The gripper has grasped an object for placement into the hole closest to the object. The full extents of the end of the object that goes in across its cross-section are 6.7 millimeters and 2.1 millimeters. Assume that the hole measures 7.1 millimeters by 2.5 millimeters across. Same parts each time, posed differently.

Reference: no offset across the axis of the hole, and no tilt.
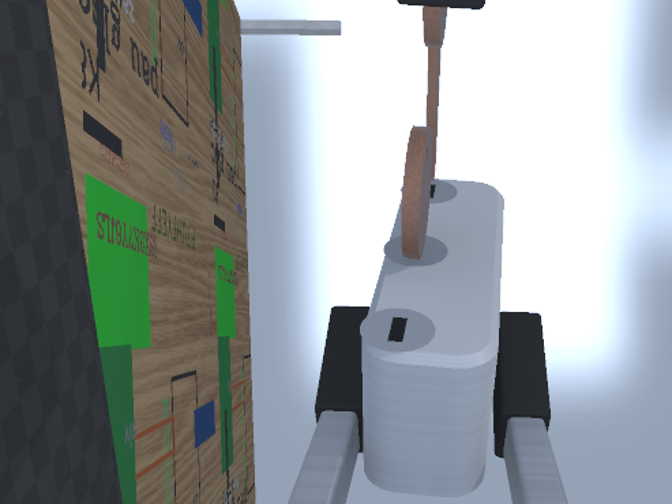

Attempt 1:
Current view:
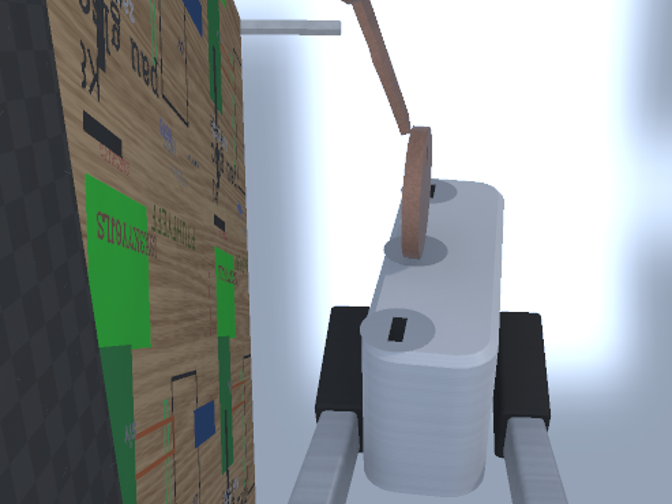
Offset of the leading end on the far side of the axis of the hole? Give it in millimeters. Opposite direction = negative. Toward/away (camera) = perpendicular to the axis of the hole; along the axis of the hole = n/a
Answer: 5.5
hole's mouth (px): (429, 190)
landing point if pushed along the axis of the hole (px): (405, 179)

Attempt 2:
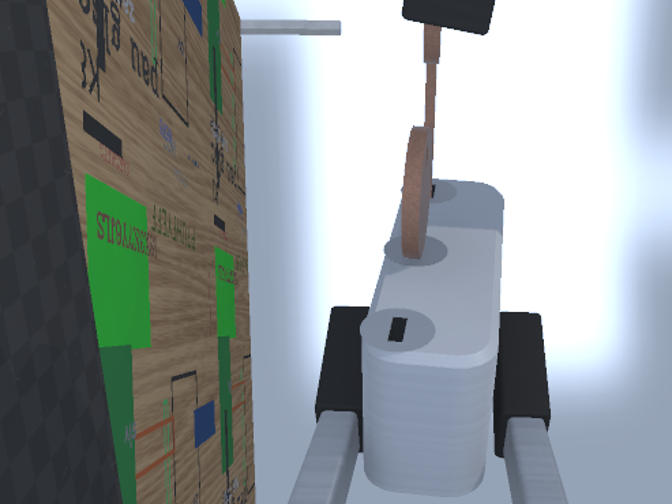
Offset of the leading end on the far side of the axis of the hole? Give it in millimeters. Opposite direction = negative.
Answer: -3.8
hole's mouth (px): (429, 190)
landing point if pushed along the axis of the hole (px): (426, 198)

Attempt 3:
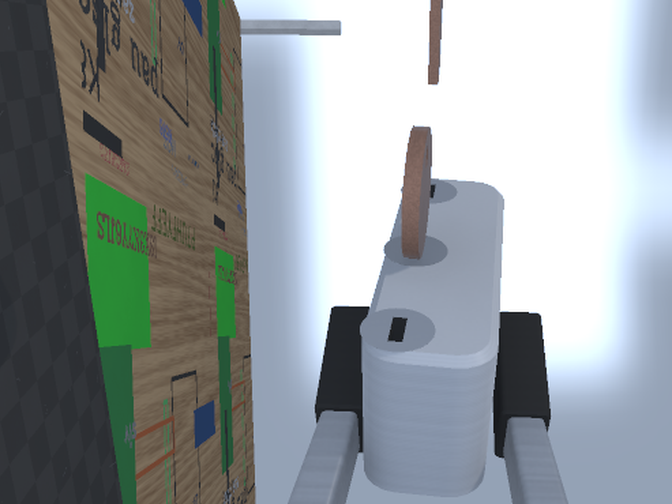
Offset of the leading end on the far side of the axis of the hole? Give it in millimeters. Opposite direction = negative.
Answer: 0.0
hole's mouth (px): (429, 190)
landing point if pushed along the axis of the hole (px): (428, 191)

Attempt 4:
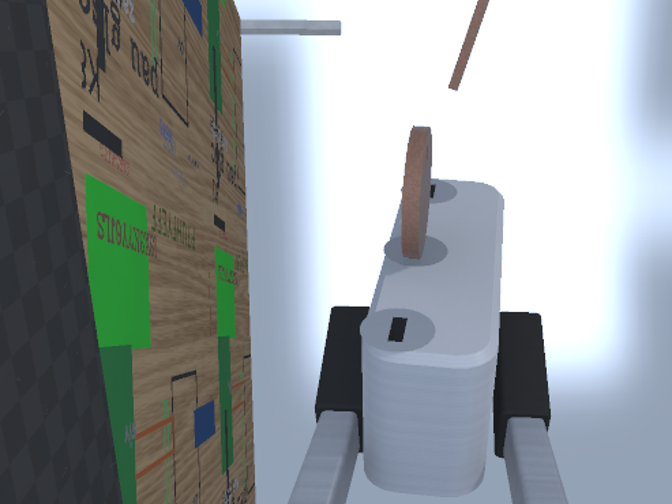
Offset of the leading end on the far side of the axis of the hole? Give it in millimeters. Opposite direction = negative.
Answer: 0.8
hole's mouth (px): (429, 190)
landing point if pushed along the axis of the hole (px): (447, 190)

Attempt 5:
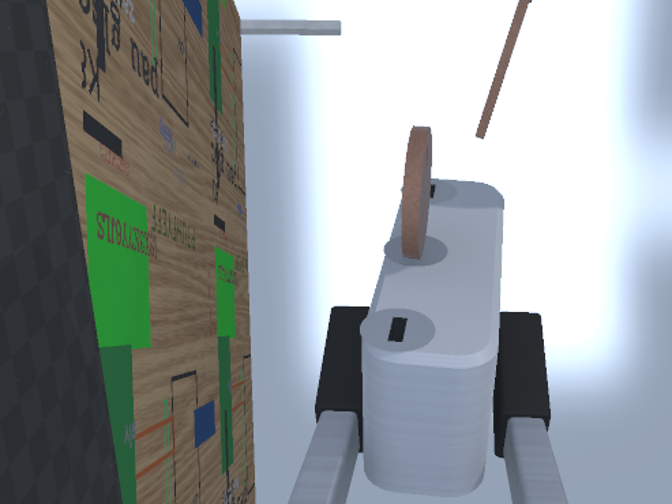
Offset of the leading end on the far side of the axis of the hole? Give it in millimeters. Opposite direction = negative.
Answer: 4.2
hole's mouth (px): (429, 190)
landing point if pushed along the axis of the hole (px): (475, 185)

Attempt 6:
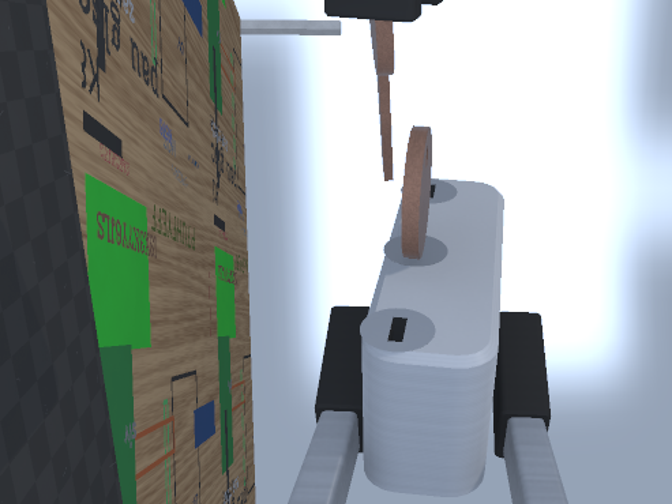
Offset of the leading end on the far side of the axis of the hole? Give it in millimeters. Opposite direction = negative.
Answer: 3.5
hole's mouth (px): (429, 190)
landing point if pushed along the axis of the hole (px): (388, 183)

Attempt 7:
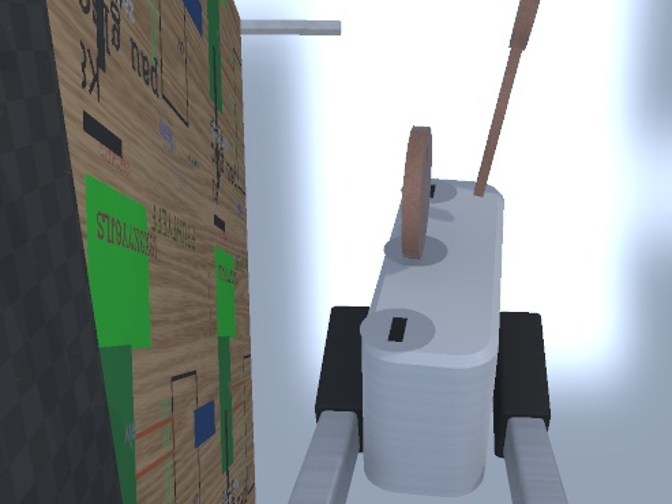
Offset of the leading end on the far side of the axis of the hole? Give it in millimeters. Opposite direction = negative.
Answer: -14.0
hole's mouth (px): (429, 190)
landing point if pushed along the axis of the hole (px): (476, 222)
